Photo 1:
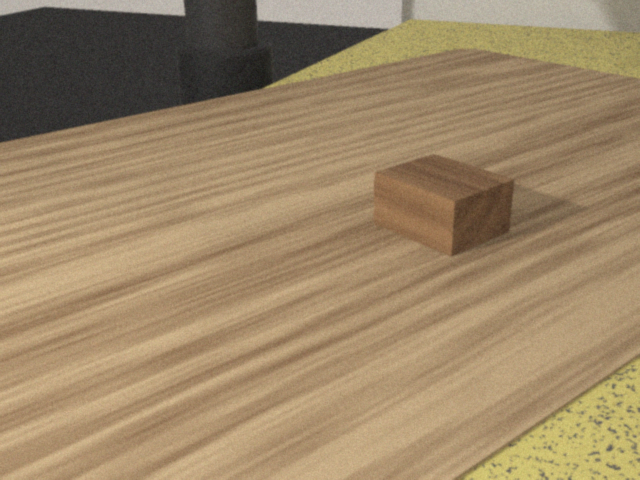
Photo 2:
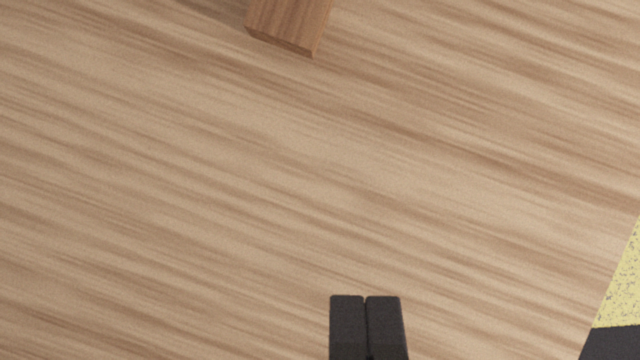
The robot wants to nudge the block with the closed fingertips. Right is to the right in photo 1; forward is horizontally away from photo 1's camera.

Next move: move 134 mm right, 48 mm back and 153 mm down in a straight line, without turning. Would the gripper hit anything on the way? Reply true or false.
true
